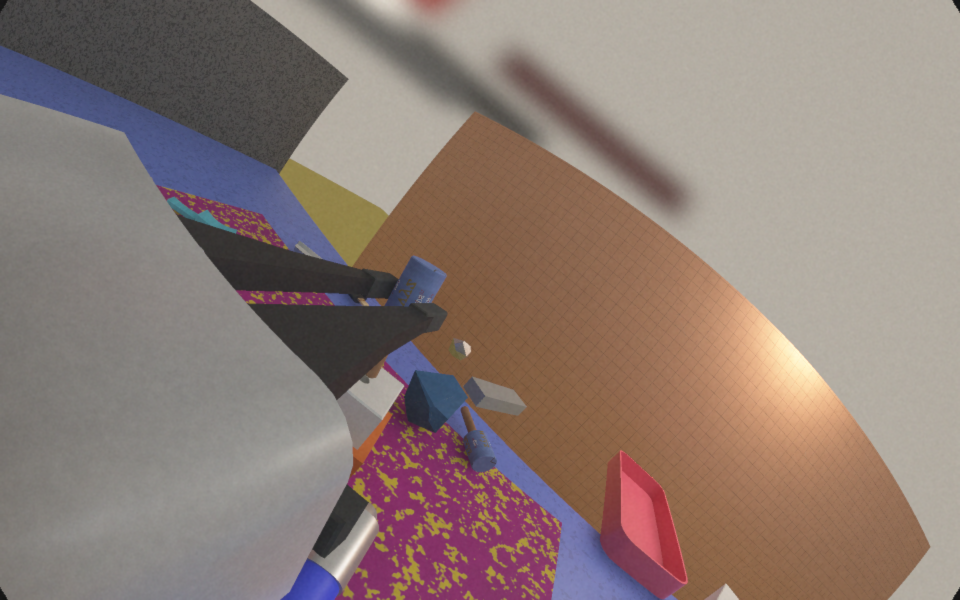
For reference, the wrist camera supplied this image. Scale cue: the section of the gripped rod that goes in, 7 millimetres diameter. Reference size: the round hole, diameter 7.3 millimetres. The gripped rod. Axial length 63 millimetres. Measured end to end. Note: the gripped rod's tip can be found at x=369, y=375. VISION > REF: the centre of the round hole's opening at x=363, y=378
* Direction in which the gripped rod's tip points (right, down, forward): [-0.51, 0.85, 0.12]
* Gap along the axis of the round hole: 2.2 mm
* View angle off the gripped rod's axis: 63 deg
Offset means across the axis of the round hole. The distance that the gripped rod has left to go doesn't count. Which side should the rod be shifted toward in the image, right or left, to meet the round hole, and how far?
Left, 1.5 mm
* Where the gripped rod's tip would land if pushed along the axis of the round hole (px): x=367, y=378
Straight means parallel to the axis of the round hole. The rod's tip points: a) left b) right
b
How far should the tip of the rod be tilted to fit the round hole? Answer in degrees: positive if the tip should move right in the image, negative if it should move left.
-8°
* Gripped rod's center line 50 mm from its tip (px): x=416, y=289
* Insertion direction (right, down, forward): [-0.63, 0.76, 0.15]
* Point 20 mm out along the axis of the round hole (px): x=385, y=349
